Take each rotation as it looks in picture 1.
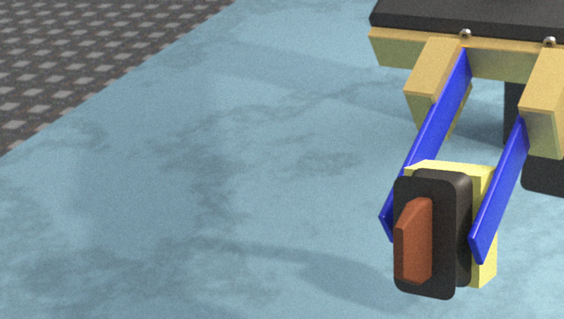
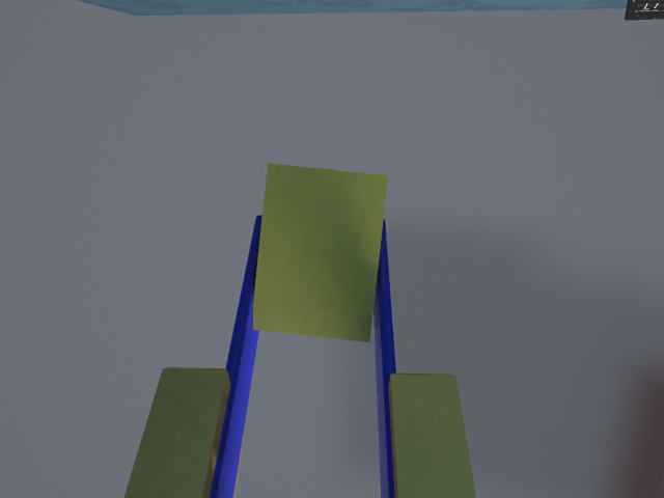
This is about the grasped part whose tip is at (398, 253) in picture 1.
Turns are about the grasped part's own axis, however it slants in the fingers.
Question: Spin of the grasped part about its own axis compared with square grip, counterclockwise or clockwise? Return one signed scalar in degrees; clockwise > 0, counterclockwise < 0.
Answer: -5
